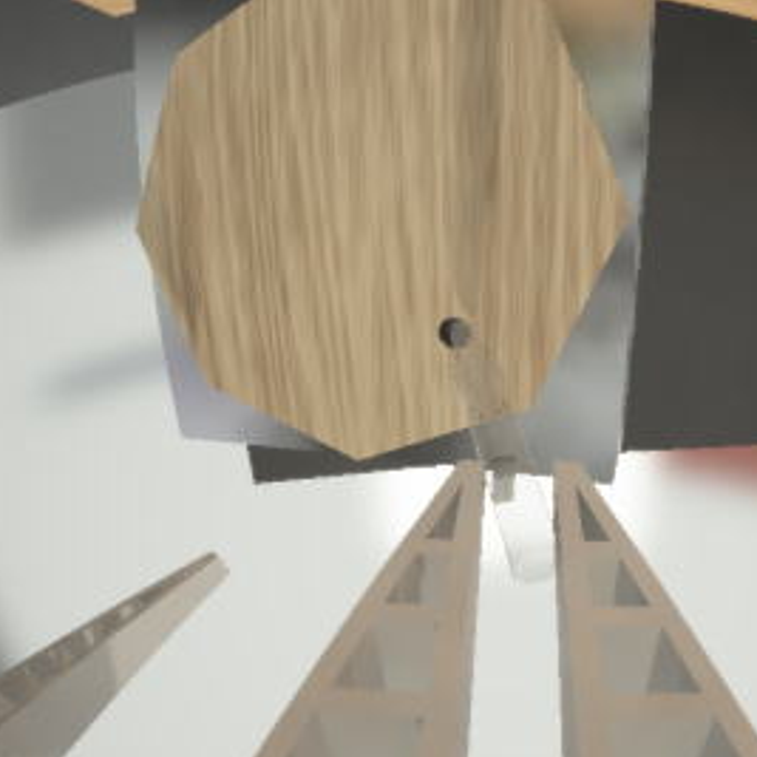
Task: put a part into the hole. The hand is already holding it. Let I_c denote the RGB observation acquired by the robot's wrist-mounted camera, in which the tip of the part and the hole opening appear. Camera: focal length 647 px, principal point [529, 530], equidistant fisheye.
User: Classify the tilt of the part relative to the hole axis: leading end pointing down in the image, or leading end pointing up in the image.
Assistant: Up
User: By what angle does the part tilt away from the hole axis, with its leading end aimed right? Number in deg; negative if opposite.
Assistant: -25
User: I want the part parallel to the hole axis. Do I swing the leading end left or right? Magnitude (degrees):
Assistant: Right, 25°
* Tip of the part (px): [464, 331]
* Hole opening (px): [454, 333]
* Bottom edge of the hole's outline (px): [454, 347]
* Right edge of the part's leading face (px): [478, 328]
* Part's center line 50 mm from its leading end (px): [523, 516]
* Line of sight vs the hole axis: 24°
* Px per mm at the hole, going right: 4.5
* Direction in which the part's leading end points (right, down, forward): [-0.25, -0.77, 0.58]
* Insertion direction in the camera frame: [0.20, -0.53, 0.82]
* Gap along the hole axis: 2.7 mm
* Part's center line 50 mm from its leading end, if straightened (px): [361, 428]
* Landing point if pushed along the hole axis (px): [468, 328]
